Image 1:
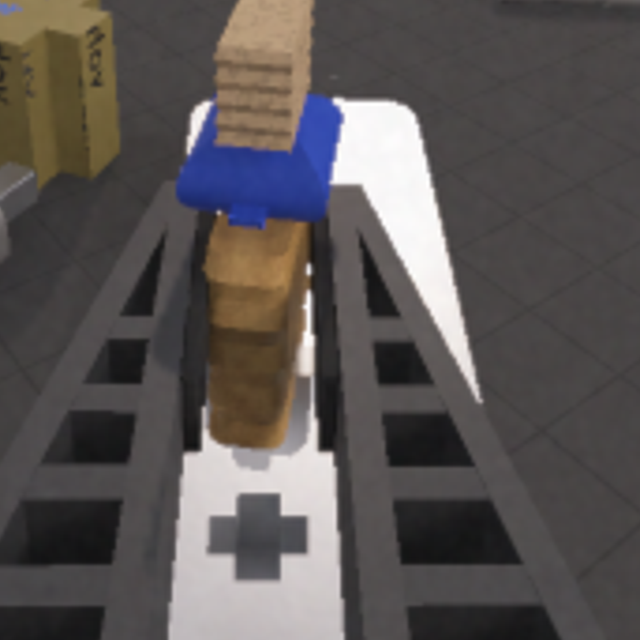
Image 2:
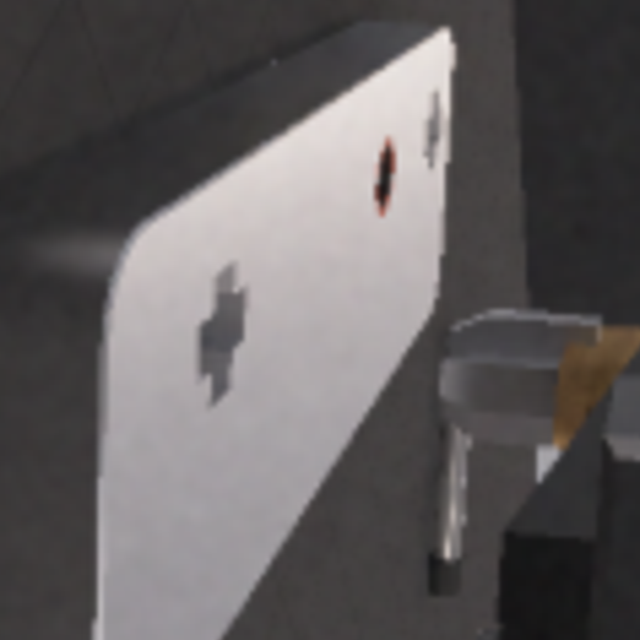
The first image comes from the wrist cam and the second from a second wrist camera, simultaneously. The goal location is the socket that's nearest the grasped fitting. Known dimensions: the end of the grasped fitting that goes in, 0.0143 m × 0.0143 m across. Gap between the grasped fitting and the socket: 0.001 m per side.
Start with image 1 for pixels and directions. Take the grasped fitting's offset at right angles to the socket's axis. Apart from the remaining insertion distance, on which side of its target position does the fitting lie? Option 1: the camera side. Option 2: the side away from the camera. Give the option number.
1
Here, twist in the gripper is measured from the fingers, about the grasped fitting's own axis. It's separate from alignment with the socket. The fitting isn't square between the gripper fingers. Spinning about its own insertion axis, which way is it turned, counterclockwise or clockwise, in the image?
clockwise
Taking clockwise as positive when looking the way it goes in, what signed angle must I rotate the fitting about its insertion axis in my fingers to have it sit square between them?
-9°
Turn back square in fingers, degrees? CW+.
-9°
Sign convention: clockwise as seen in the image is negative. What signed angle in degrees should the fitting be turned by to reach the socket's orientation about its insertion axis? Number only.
9
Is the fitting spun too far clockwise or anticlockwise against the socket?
clockwise
